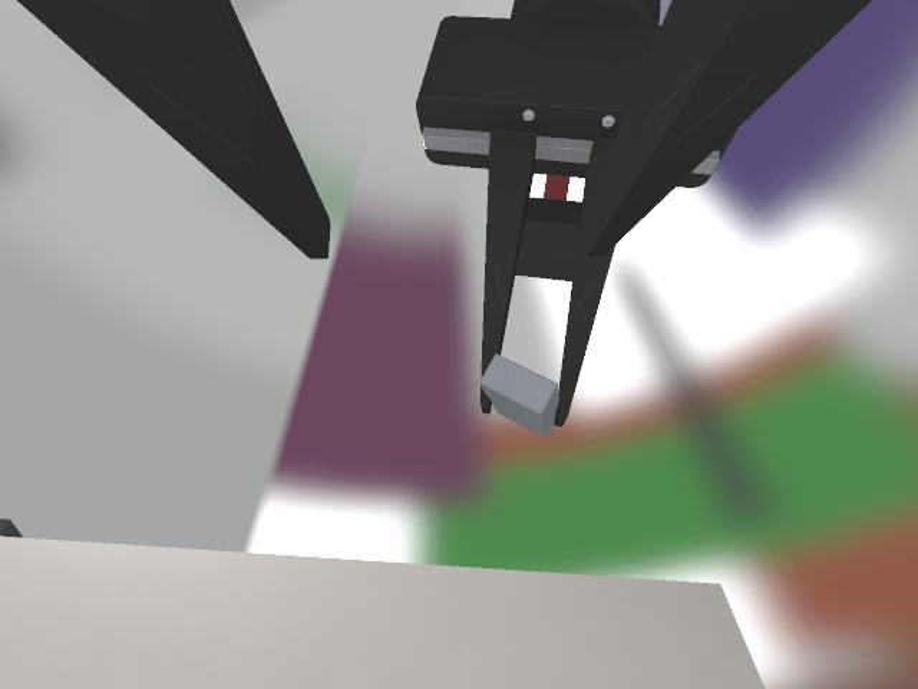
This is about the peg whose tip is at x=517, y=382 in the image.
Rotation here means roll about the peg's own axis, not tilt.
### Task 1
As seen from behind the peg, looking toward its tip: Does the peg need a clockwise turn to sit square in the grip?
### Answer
Yes
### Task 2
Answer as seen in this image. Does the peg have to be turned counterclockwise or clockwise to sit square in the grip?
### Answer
Counterclockwise
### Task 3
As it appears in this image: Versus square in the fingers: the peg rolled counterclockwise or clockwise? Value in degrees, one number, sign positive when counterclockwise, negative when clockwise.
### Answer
-19.4
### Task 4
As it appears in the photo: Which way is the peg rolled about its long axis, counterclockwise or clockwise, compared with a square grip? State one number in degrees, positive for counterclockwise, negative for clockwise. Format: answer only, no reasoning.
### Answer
-19.4
